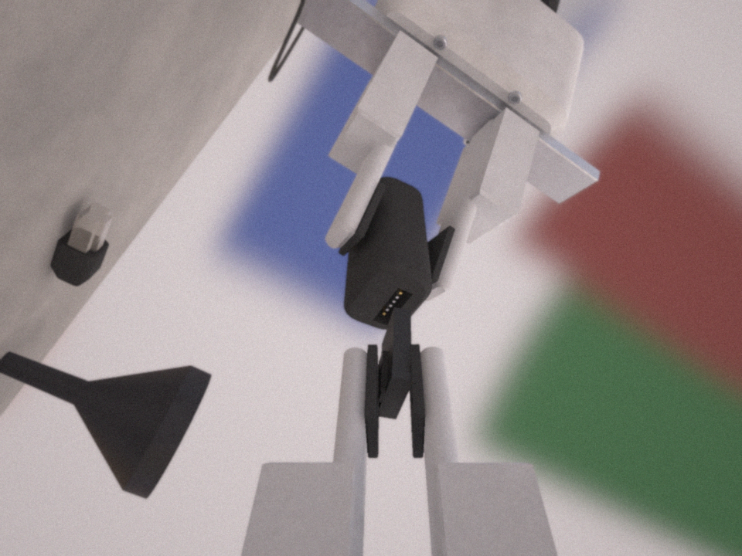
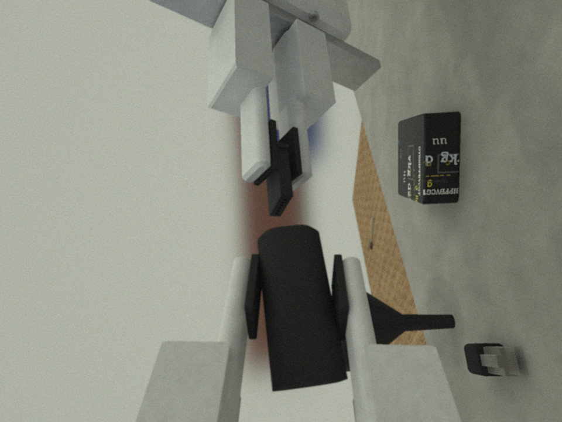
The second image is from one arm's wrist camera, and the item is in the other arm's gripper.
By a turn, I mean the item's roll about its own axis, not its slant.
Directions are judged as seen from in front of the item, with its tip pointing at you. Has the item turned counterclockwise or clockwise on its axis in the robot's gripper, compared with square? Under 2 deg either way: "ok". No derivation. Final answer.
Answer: Counterclockwise

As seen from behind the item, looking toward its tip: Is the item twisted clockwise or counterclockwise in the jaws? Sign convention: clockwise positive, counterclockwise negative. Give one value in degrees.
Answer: 14

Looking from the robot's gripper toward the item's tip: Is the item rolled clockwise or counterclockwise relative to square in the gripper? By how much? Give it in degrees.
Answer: Clockwise, 14 deg

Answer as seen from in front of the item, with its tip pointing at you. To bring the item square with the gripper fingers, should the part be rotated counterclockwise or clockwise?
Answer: Clockwise
